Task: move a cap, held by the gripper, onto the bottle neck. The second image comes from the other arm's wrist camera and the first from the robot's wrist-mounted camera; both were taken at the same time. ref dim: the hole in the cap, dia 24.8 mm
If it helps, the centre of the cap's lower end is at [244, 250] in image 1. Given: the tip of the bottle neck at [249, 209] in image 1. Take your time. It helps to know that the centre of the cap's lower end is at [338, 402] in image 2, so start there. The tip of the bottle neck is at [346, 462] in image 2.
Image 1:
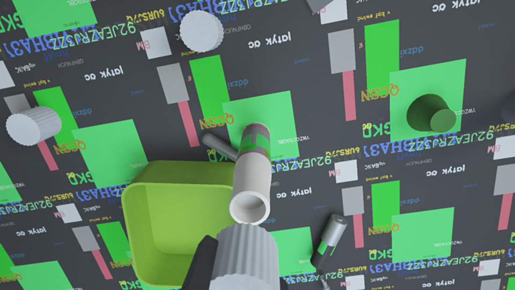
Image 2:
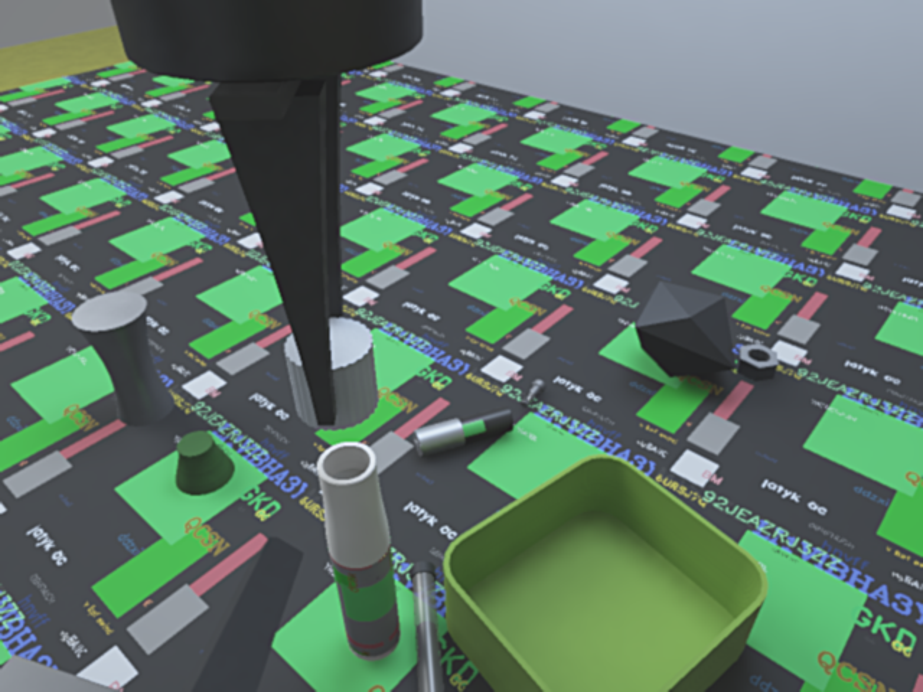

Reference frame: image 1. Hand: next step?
It's lined up and straight, so guide it straight on.
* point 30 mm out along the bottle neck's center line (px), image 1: [245, 246]
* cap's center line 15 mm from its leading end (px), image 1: [242, 276]
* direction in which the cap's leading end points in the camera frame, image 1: [0.03, -0.37, 0.93]
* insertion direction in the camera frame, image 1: [0.03, -0.37, 0.93]
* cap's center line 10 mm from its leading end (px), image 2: [335, 382]
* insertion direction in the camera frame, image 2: [0.01, 0.80, 0.60]
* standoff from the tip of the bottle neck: 32.2 mm
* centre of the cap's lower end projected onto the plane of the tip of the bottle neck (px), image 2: [347, 462]
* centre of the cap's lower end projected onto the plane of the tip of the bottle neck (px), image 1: [248, 209]
